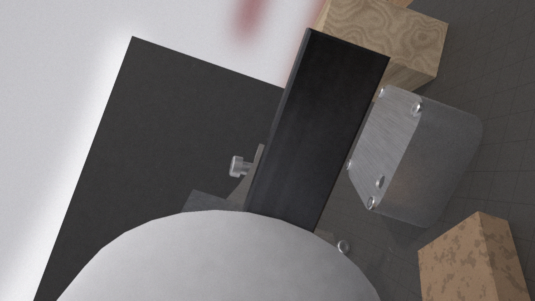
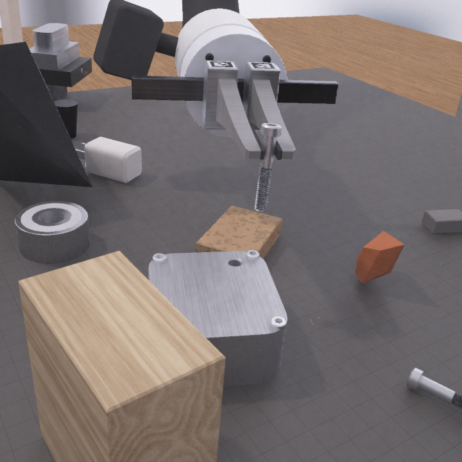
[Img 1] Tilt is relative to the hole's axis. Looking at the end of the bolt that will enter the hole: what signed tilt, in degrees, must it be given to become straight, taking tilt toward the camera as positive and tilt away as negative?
6.3°

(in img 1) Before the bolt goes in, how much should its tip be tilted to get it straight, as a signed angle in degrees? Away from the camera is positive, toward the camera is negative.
-6.3°

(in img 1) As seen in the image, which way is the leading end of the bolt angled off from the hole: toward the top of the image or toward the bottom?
top

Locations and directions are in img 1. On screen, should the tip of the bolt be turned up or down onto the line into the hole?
down

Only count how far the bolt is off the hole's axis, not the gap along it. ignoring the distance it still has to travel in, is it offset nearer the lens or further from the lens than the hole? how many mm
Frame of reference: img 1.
further from the lens, 2.2 mm

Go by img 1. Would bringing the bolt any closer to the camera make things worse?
No

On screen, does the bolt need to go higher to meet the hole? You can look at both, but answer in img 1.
Yes
